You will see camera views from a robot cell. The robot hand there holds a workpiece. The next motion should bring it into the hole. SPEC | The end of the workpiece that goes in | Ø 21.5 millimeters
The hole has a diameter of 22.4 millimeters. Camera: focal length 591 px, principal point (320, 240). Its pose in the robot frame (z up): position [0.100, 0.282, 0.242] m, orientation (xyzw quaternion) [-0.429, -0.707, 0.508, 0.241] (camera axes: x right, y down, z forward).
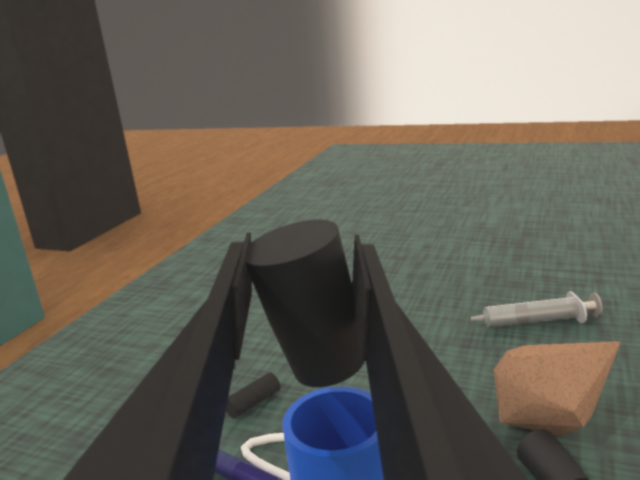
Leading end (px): (329, 363)
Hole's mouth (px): (335, 418)
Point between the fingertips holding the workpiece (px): (302, 264)
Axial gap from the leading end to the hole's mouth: 13 mm
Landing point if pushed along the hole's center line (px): (334, 406)
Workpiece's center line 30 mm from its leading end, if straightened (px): (318, 253)
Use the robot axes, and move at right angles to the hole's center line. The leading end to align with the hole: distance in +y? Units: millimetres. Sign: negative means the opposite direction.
+3
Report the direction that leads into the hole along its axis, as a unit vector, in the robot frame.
[0.00, 0.00, -1.00]
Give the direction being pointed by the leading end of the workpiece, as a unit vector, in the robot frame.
[-0.10, 0.15, -0.98]
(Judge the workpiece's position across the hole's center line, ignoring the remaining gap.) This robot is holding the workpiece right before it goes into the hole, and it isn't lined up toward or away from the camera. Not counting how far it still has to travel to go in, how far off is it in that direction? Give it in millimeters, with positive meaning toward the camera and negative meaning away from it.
-5 mm
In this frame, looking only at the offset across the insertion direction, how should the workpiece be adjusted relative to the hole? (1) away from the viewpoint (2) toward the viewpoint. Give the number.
2
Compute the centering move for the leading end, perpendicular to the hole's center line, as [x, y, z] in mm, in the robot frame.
[4.2, 2.7, 0.0]
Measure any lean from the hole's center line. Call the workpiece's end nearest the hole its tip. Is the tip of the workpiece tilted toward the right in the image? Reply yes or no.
yes
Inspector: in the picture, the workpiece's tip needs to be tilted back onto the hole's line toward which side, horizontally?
Left
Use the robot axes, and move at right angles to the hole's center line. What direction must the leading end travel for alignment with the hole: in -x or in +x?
+x
